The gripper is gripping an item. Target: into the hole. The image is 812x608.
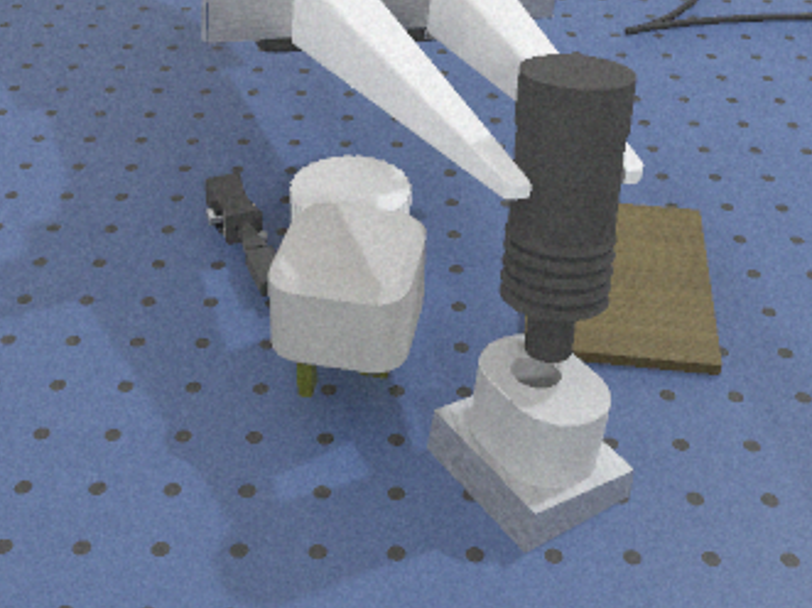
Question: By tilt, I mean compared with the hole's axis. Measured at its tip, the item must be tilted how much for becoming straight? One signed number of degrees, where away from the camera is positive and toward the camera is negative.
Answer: +6°
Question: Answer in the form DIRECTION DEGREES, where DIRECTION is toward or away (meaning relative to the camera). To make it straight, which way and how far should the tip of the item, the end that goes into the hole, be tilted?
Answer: away 6
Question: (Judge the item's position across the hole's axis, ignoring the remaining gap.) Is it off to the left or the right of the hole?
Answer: right
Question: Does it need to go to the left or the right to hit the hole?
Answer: left
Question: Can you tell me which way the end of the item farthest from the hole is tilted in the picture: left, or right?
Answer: Left
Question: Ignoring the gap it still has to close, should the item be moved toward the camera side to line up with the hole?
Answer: Yes
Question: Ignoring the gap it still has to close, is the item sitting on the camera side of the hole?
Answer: No
